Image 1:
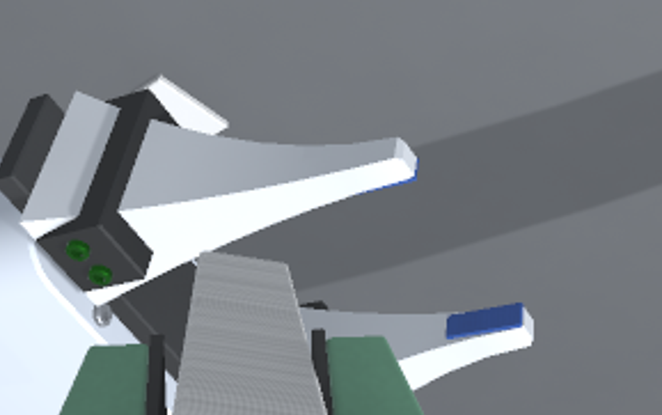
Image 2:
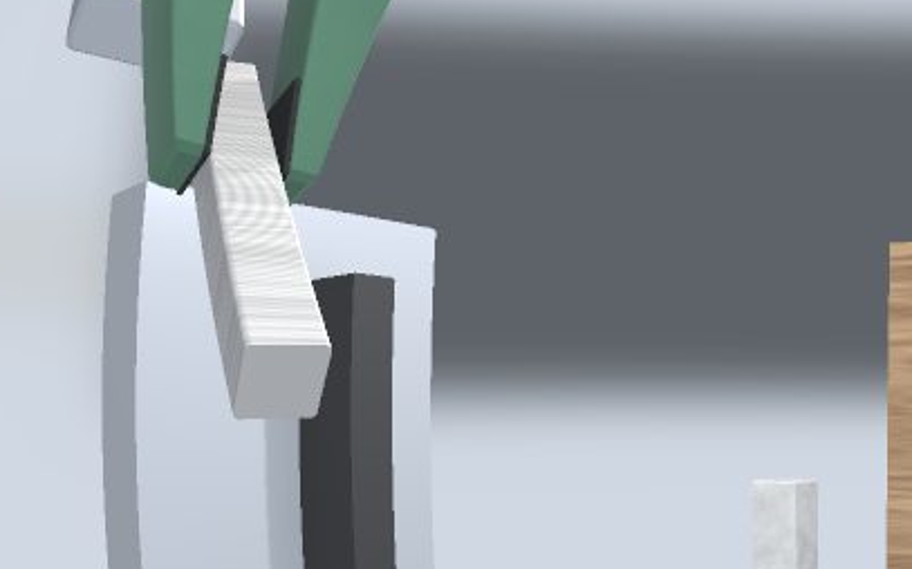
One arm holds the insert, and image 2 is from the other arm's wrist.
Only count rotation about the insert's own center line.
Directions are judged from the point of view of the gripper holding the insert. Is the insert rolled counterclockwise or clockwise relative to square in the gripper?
Clockwise
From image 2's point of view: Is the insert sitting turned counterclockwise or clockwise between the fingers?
Counterclockwise
